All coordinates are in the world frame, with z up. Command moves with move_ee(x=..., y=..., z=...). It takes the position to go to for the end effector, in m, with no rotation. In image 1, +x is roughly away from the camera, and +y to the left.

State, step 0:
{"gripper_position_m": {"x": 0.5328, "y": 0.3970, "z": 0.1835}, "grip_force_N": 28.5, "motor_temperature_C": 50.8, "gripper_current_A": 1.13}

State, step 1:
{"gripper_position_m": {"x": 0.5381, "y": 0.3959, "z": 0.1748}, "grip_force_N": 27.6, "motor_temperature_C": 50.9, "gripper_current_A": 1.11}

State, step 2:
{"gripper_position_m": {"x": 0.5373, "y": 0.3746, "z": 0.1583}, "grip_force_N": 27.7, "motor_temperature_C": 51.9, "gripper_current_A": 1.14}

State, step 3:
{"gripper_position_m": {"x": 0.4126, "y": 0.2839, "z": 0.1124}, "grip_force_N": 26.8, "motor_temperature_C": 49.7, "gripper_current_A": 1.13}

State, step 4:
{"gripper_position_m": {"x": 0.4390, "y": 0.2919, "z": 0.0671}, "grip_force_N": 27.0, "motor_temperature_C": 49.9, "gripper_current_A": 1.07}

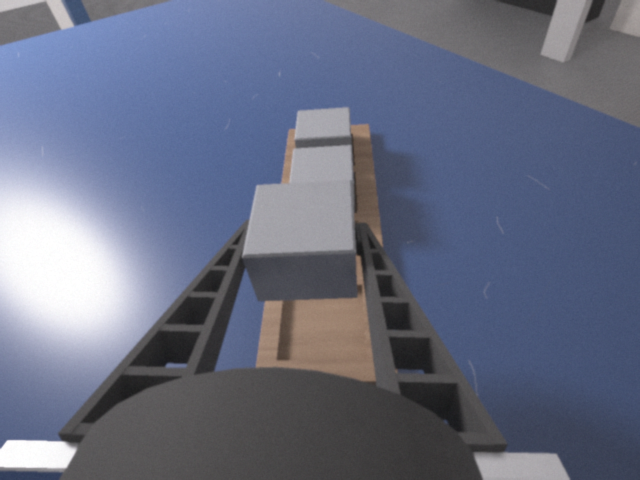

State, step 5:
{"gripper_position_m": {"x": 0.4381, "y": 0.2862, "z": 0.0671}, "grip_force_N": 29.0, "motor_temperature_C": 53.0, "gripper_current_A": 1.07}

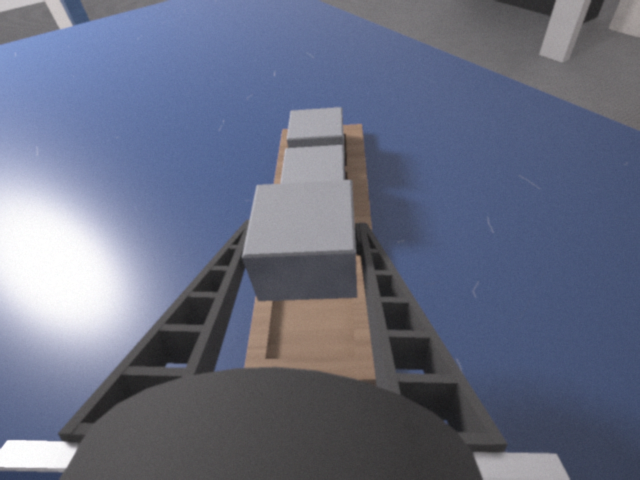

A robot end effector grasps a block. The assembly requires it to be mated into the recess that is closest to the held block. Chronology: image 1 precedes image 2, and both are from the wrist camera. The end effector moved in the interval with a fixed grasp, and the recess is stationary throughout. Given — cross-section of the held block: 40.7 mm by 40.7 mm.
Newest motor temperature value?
53.0 C
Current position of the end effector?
{"x": 0.4381, "y": 0.2862, "z": 0.0671}
